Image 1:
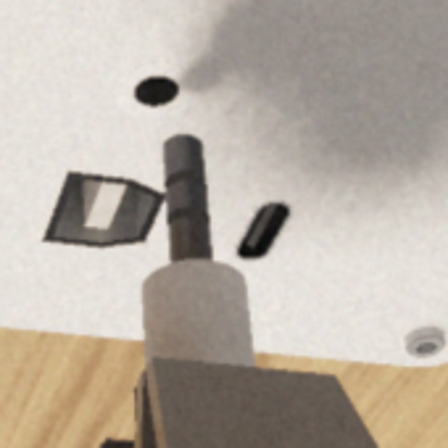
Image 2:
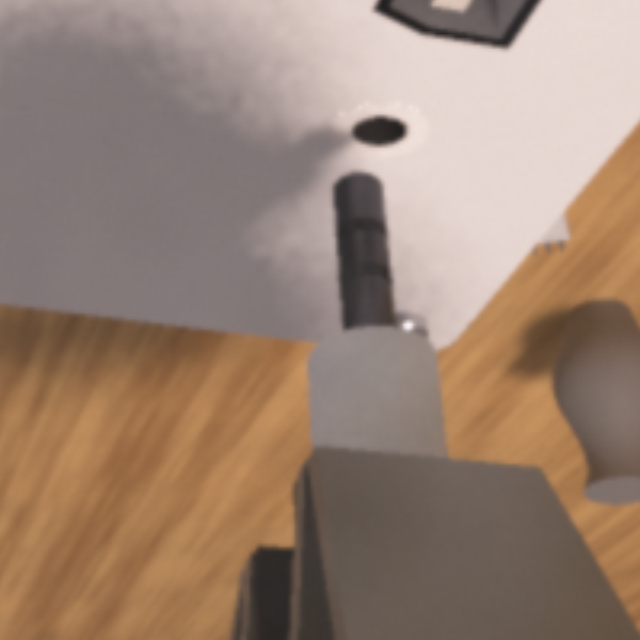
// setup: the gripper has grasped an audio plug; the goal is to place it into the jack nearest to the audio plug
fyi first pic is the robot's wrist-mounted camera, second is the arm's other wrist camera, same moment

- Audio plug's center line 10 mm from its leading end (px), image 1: (190, 243)
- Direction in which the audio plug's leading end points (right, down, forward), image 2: [-0.03, -0.78, 0.62]
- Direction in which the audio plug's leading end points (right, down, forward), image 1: [-0.03, -0.78, 0.62]
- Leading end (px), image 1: (182, 141)
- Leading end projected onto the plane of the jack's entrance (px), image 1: (176, 99)
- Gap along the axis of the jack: 4.9 mm
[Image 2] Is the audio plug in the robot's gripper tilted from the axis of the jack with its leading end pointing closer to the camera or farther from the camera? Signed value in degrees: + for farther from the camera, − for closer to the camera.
5
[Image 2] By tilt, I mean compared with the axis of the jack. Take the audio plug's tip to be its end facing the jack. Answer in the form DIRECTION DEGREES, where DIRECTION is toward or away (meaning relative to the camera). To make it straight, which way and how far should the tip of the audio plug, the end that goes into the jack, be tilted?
toward 5
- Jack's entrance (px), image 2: (379, 130)
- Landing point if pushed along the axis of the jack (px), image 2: (355, 122)
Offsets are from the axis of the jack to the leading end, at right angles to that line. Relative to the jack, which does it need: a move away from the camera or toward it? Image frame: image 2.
away
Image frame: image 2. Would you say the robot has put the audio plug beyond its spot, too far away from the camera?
No
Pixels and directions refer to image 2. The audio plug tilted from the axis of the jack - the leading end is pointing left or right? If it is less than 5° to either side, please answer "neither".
neither
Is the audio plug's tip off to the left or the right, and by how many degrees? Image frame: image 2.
The left, 2°
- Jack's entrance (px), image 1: (156, 91)
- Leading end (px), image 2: (357, 181)
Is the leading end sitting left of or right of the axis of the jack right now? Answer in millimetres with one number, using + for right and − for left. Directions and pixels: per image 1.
1.6
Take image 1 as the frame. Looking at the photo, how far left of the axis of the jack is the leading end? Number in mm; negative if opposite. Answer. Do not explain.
-1.6
